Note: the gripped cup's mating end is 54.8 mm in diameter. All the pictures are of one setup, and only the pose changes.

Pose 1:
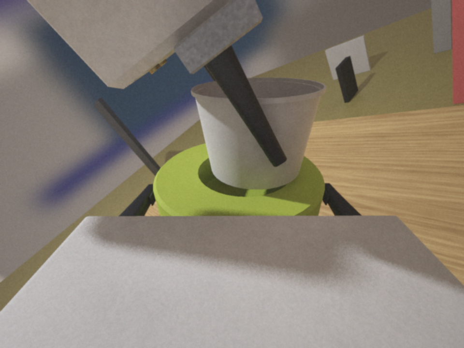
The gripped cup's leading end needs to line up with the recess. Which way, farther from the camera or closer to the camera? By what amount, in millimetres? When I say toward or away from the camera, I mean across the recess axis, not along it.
closer, 1.1 mm

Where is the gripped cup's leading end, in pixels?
(254, 165)

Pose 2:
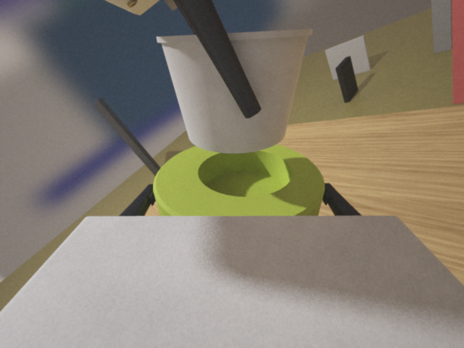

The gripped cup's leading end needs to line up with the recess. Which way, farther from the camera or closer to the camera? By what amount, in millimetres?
farther, 1.0 mm

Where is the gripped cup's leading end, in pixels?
(236, 131)

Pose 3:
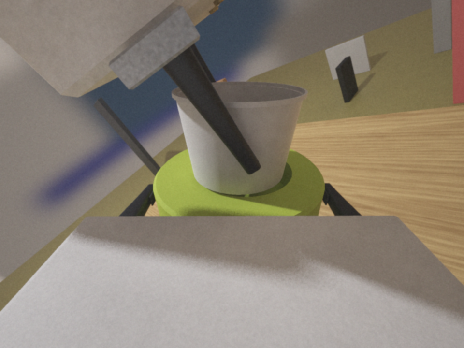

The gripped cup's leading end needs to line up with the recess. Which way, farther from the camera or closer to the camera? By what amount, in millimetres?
farther, 2.9 mm

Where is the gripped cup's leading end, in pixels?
(238, 169)

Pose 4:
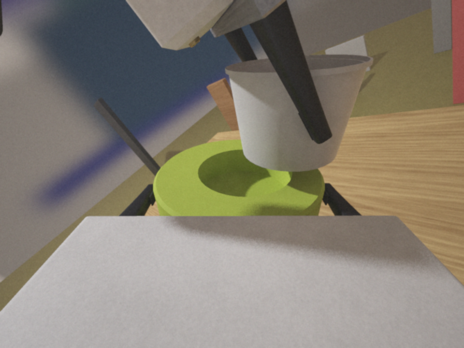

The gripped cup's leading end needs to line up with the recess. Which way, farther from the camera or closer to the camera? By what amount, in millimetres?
closer, 5.9 mm

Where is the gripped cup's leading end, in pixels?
(287, 148)

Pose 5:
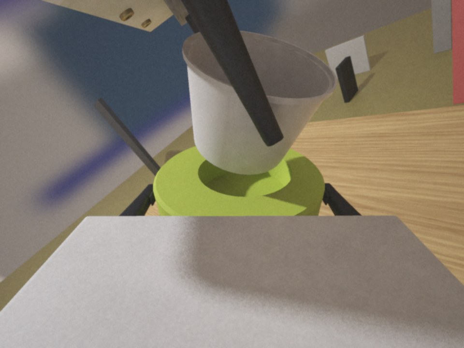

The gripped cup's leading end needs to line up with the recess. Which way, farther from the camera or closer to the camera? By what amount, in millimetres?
closer, 2.0 mm

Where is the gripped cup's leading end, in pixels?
(240, 140)

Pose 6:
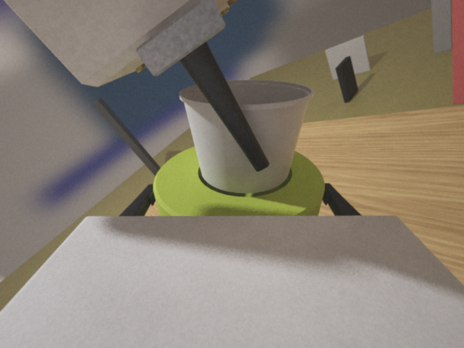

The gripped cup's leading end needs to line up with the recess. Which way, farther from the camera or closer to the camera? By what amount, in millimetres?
0.0 mm

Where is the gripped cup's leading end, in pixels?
(244, 167)

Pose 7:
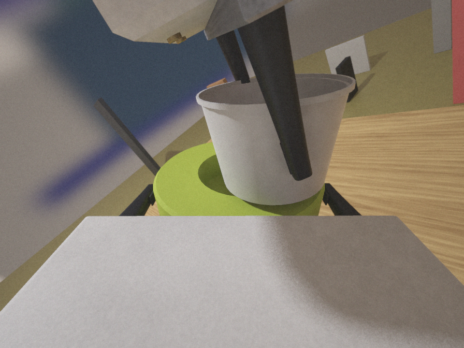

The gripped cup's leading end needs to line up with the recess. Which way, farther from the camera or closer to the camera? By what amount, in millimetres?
farther, 13.4 mm

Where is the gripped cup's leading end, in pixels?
(272, 174)

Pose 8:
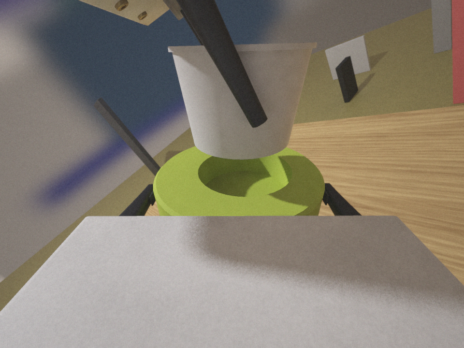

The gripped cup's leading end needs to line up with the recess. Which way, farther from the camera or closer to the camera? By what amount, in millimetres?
farther, 0.2 mm

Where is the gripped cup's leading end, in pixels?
(241, 138)
